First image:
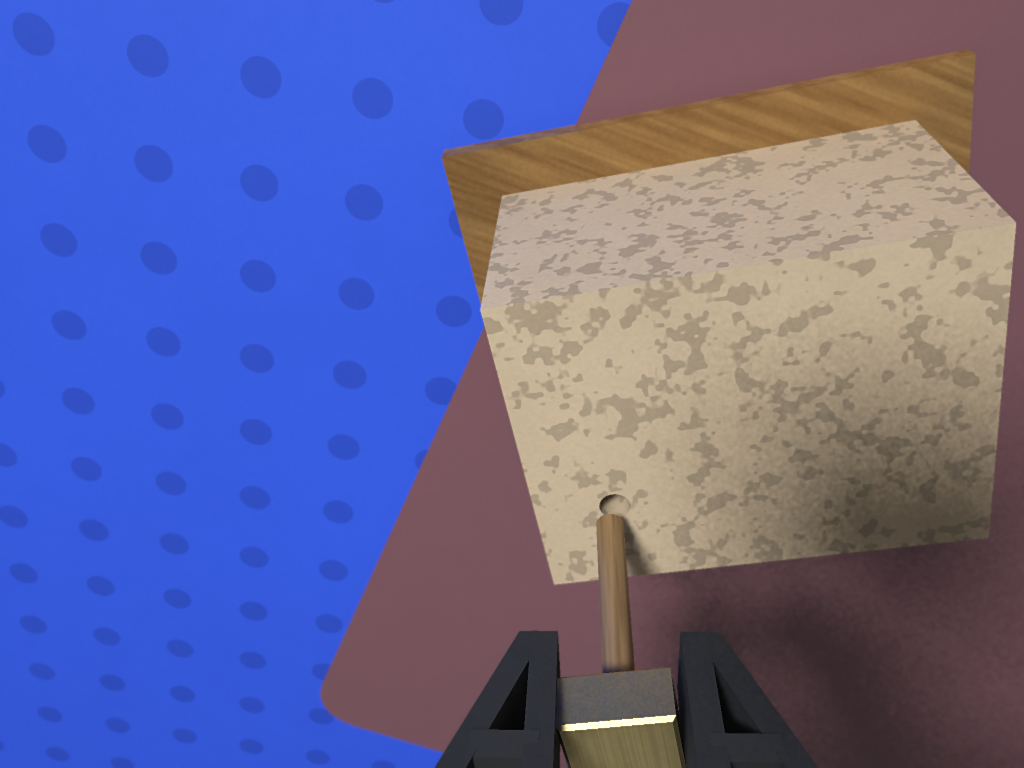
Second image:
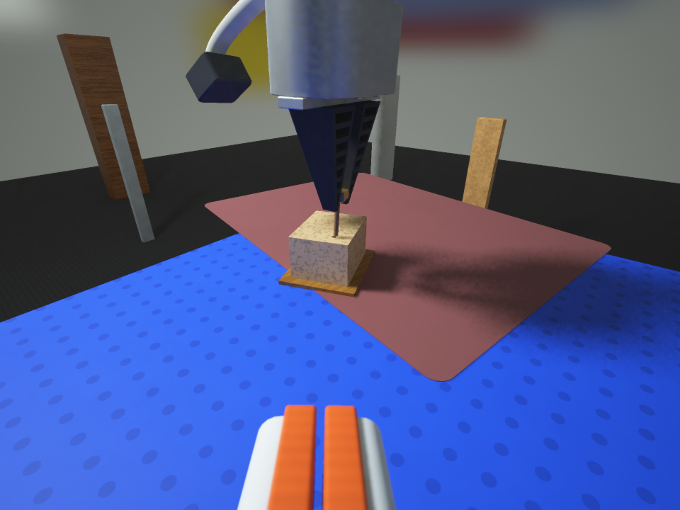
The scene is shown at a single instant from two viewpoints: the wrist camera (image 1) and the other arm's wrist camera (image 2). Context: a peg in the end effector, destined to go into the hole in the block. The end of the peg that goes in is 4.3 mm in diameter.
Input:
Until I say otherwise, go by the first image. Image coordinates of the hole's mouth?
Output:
(614, 506)
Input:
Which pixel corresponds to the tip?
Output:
(609, 522)
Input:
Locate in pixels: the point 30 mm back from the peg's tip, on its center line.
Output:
(619, 688)
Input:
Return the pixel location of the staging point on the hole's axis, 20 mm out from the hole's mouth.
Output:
(619, 602)
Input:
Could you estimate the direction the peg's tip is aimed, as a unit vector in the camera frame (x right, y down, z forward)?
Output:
[0.04, -0.59, 0.81]
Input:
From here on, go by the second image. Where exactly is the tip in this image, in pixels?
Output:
(335, 235)
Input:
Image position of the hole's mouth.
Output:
(334, 236)
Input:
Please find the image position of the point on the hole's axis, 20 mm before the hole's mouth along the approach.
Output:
(334, 215)
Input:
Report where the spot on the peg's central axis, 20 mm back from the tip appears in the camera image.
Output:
(336, 213)
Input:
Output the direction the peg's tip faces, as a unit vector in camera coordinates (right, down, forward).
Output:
[-0.05, 0.88, 0.47]
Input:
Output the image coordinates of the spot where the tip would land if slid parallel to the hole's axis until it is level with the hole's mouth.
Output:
(335, 237)
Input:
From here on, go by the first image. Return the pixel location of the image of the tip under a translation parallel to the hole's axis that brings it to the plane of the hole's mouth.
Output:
(609, 513)
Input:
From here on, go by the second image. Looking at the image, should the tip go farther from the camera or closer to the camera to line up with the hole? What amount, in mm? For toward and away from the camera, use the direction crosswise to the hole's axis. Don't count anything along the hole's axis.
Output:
Farther, 1 mm
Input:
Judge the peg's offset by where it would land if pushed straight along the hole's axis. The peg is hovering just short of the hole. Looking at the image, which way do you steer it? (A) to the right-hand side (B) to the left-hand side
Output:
B
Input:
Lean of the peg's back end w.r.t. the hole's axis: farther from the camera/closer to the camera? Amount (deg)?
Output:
0°
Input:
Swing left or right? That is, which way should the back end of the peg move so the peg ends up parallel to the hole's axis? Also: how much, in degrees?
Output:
Left, 3°
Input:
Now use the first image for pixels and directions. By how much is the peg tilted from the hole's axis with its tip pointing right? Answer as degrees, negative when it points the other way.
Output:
-1
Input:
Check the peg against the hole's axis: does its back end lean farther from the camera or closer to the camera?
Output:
Farther
